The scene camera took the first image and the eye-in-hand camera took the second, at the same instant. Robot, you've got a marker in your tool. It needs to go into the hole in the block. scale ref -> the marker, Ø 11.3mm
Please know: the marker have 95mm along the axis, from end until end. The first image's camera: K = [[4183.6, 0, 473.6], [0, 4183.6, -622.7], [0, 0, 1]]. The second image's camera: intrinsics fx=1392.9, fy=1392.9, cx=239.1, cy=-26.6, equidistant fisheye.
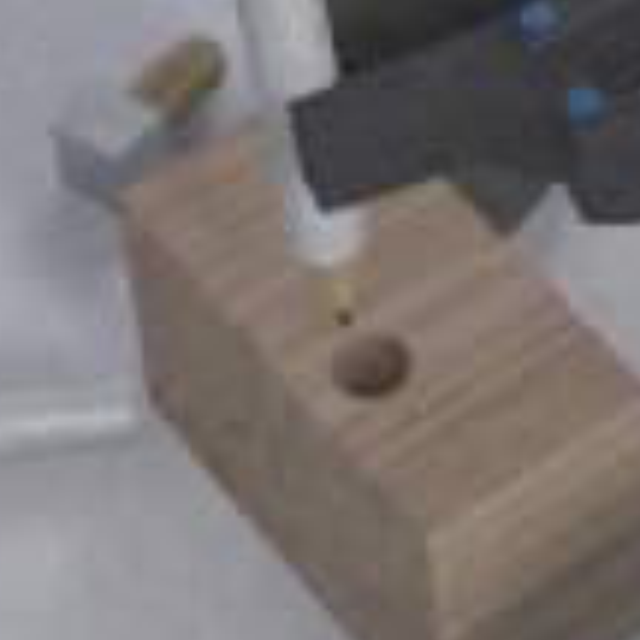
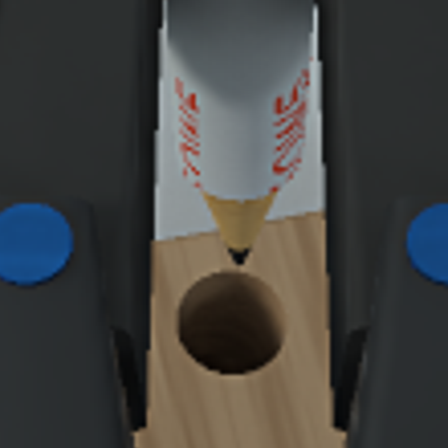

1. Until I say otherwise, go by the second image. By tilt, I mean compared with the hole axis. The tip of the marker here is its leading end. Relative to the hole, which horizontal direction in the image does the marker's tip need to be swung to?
Left
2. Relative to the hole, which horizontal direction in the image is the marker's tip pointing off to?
Right
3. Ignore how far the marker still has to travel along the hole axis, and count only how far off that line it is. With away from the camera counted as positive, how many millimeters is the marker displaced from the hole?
3 mm
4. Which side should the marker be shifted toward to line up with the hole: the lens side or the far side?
the lens side
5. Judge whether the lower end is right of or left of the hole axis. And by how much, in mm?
1 mm left
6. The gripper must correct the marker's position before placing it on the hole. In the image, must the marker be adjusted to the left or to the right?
To the right
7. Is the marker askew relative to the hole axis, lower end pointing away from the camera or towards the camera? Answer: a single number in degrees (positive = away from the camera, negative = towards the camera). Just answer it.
-3
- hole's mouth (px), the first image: (370, 365)
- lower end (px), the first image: (346, 325)
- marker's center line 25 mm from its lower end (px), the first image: (325, 224)
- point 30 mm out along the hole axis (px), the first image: (355, 227)
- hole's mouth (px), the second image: (231, 322)
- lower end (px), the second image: (239, 260)
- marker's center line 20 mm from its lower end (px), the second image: (239, 162)
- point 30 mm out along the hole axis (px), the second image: (260, 212)
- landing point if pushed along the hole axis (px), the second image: (230, 296)
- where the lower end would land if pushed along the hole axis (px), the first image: (351, 373)
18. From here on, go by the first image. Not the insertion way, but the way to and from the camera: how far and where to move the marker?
1 mm farther from the camera
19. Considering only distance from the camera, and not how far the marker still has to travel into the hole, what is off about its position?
It is too close to the camera
